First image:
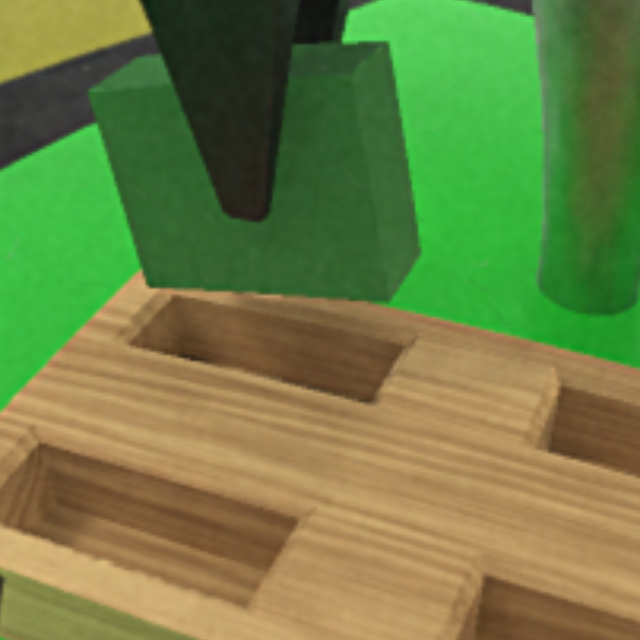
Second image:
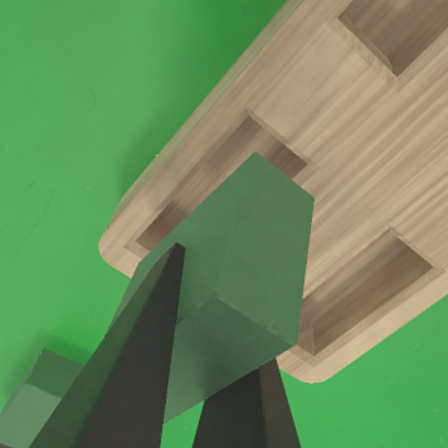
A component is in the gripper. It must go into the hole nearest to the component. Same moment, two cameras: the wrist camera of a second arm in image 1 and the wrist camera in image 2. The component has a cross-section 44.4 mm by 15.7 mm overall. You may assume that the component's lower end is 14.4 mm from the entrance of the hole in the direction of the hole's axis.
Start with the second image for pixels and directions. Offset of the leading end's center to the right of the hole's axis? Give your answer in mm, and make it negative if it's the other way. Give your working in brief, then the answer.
Leading end at (220, 231), hole at (216, 208)
Gap along the axis ≈ 14.4 mm
Pushed straight in, it lands at (226, 198)
Its miss has a component of 8.2 px right
Scale that way ≈ 4.11 px/mm
Offset = 8.2 / 4.11 = 2.0 mm
Final answer: 2.0
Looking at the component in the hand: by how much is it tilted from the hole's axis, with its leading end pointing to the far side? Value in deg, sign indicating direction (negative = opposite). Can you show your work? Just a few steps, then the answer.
Leading end at (220, 231)
30 mm back along its center line: (185, 342)
If it were straight, that would be at (200, 329)
The difference has a component of 16.6 px to the far side
At about 4.02 px/mm, that's 16.6 / 4.02 = 4.1 mm
Its rear end leans asin(4.1 / 30) = 8° that way, so its leading end points to the near side
Final answer: -8
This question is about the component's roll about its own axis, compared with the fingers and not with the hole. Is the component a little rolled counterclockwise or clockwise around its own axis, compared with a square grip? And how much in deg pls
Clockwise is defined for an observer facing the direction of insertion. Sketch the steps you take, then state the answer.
Across its leading end, its midline runs from (191, 211) to (247, 250)
Square in the fingers, that would run from (191, 211) to (247, 250)
So it's rolled about 0°
Final answer: 0°
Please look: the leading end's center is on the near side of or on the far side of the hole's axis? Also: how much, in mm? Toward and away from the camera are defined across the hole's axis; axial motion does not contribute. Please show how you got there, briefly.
The second image: leading end at (220, 231), hole at (216, 208)
The first image: leading end at (281, 271), hole at (263, 335)
Let g be the gap along the axis, d the offset away from the second image's camera, and s the offset to the right in the second image
s ≈ 2.0 mm
In the second image it looks 4.7 mm out along the axis: 0.54 g + 0.84 d - 0.01 s = 4.7
In the first image it looks 10.6 mm out along the axis: 0.81 g - 0.58 s = 10.6
Solving: g = 14.5 mm, d = -3.7 mm
Final answer: Near side, 3.7 mm
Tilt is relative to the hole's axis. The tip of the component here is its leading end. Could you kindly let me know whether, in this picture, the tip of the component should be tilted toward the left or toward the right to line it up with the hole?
The tip should be tilted toward the left.
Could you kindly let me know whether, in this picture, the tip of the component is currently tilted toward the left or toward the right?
The tip is tilted toward the right.
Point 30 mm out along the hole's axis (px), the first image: (252, 185)
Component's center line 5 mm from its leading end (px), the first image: (275, 245)
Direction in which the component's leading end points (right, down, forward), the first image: [0.22, 0.72, 0.66]
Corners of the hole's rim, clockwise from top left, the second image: (248, 118), (308, 167), (190, 282), (132, 246)
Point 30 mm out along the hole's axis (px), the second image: (198, 288)
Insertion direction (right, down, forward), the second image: [0.00, -0.55, 0.83]
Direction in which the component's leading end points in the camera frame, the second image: [0.11, -0.64, 0.76]
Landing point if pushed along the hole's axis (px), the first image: (285, 340)
